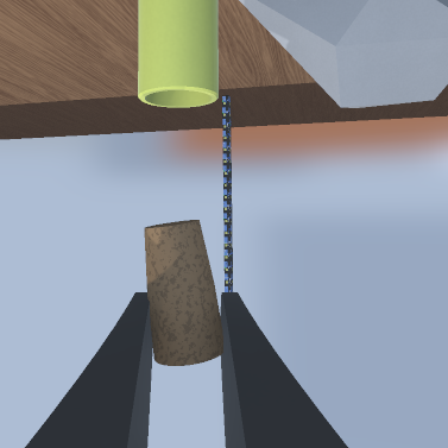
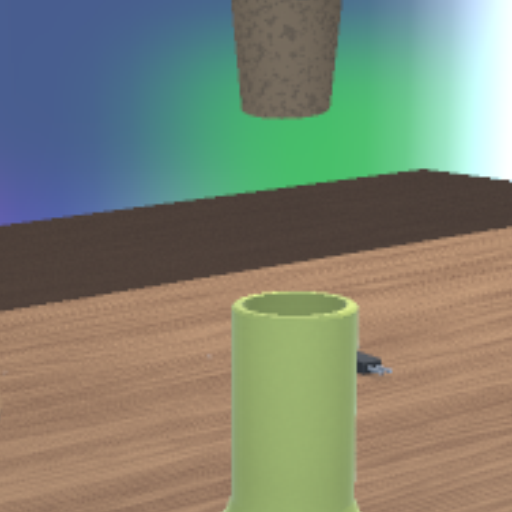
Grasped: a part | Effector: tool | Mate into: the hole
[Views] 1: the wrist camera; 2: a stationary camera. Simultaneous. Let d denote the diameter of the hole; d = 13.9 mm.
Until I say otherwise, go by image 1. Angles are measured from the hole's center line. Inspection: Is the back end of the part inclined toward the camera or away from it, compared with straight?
The back end is inclined 3° away from the camera.
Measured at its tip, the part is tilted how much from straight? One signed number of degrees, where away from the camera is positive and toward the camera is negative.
-3°
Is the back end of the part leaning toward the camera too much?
No
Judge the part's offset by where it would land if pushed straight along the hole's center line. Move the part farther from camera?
No
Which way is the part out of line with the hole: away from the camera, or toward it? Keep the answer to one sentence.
It is out of line away from the camera.
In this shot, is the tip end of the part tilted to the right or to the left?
It's tilted to the left.
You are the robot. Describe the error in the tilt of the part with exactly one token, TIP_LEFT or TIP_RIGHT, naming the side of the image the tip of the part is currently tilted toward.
TIP_LEFT
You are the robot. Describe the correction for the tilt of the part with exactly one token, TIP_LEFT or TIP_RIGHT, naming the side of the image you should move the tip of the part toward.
TIP_RIGHT
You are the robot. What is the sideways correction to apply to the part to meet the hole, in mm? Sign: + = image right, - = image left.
+1.4 mm
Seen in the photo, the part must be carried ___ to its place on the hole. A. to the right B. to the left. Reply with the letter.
A
